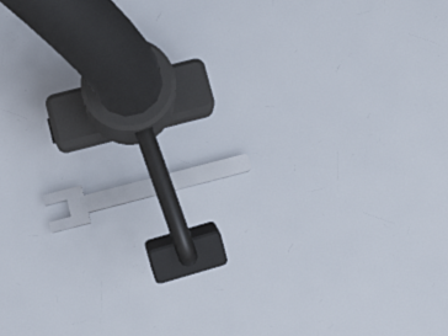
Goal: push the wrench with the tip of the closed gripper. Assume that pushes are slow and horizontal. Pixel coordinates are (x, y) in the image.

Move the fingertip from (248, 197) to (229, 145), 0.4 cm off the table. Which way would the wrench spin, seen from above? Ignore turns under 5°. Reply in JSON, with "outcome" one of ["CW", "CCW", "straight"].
{"outcome": "CCW"}
